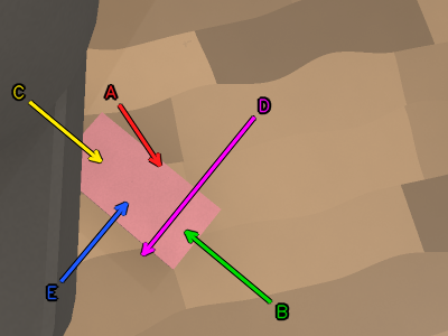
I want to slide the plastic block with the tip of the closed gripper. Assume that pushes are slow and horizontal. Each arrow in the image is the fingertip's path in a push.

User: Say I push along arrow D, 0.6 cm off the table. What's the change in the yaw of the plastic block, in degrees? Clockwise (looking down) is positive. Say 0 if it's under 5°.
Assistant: 54
